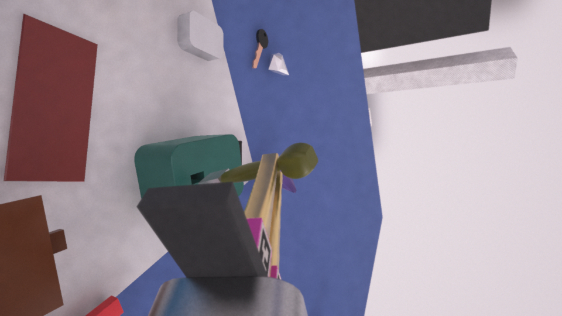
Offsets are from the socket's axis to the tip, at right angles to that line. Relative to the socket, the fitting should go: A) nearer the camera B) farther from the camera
B
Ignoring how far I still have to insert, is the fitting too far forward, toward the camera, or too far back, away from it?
It's too far forward.
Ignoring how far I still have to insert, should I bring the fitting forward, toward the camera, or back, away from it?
I should bring it back.
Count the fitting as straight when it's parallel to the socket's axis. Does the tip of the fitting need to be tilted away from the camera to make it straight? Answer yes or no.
no
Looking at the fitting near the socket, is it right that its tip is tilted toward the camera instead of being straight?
No
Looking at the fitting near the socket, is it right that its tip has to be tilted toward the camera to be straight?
Yes
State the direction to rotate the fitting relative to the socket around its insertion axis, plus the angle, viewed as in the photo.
clockwise, 18°
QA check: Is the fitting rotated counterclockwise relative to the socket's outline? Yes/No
Yes
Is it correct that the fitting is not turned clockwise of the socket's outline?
Yes
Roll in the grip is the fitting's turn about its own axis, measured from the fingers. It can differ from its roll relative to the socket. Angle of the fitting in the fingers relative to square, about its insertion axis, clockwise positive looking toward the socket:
+9°
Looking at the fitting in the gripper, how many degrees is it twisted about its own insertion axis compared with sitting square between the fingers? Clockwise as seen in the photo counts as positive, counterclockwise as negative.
9°
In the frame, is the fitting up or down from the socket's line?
It's down from the line in the frame.
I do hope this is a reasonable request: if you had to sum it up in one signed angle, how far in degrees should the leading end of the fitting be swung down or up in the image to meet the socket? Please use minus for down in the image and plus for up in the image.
+11°
